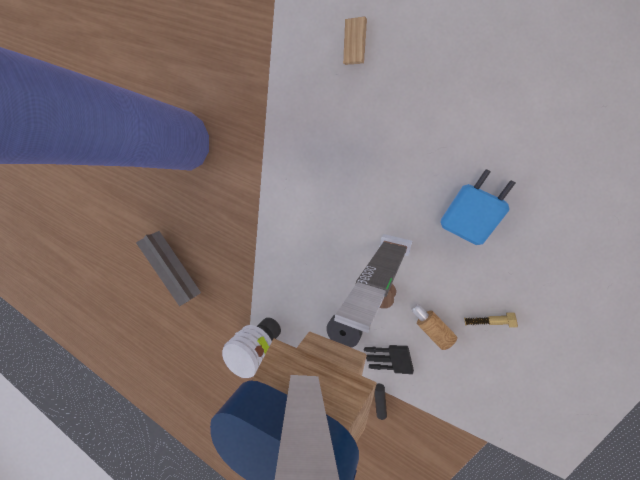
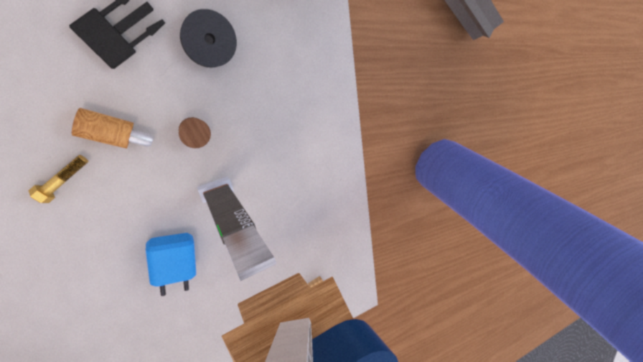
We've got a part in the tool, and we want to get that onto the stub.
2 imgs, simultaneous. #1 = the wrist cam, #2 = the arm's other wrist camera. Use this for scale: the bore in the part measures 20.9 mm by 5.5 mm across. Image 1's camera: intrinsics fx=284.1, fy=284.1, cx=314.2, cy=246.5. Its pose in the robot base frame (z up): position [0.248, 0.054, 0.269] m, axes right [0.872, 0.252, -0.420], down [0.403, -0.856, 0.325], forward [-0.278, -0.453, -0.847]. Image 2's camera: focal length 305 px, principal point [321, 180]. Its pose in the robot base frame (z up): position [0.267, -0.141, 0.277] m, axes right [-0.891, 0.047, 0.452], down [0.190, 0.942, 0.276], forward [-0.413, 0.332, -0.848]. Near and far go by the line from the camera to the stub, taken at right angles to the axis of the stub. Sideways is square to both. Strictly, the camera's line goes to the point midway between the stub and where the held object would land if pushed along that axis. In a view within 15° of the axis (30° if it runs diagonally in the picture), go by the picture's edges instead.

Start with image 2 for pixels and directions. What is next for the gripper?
It's lined up and straight, so guide it straight on.

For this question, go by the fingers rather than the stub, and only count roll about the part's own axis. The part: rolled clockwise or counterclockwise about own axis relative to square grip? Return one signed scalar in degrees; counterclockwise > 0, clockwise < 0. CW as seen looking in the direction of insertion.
0.0

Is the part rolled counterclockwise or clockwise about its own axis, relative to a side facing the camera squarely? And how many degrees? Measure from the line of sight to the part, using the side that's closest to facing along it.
6.3 degrees clockwise

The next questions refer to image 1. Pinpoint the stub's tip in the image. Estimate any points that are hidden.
[351, 323]

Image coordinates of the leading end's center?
[335, 352]

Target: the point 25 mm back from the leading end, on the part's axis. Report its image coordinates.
[312, 392]

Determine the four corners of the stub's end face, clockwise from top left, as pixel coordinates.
[335, 314], [369, 326], [368, 333], [334, 320]

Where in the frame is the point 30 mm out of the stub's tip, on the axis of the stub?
[331, 359]

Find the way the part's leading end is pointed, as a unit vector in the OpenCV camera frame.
[0.42, -0.32, 0.85]

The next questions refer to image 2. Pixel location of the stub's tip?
[257, 269]

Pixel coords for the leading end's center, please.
[273, 298]

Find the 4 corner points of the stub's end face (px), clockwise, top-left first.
[237, 274], [274, 257], [276, 263], [240, 281]

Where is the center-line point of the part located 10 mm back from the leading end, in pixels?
[281, 313]

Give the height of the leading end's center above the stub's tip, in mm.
25

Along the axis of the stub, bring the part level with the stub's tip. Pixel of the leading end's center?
[257, 269]

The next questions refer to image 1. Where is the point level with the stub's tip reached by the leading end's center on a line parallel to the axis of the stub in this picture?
[351, 323]
